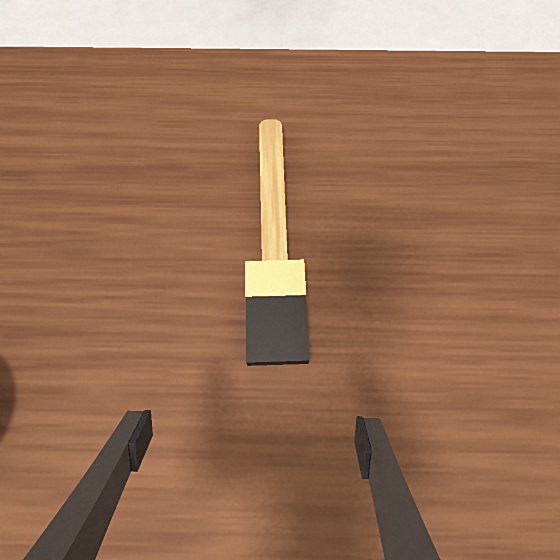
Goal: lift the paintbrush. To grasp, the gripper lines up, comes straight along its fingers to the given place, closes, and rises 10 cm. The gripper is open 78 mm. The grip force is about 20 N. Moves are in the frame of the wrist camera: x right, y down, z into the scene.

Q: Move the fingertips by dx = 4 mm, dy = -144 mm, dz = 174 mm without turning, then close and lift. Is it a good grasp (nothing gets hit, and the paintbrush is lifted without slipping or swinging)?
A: No.

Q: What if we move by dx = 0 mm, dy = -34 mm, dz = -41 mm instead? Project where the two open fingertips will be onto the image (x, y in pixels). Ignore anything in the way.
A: (114, 351) and (377, 359)

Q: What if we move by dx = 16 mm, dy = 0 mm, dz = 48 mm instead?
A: (211, 392) and (371, 397)
